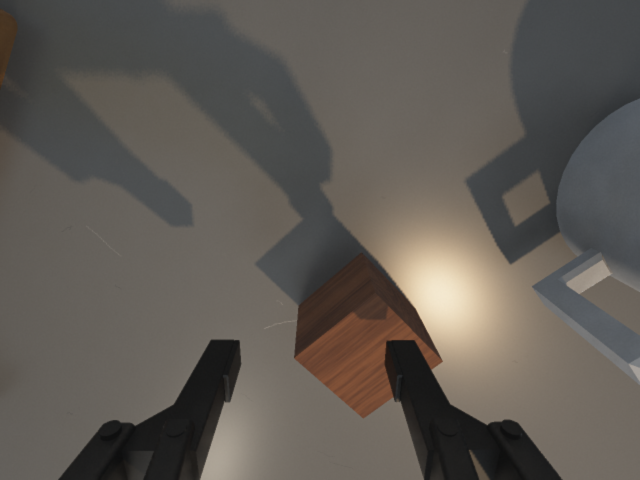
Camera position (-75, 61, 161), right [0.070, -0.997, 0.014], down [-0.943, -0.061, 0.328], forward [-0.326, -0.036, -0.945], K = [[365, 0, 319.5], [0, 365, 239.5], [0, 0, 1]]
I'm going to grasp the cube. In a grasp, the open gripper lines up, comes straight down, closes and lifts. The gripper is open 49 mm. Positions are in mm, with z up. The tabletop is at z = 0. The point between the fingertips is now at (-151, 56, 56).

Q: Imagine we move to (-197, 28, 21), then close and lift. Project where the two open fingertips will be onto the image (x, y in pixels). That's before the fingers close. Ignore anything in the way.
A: (316, 390) and (419, 390)

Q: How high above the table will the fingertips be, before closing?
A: 21 mm

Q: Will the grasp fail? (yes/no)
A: yes
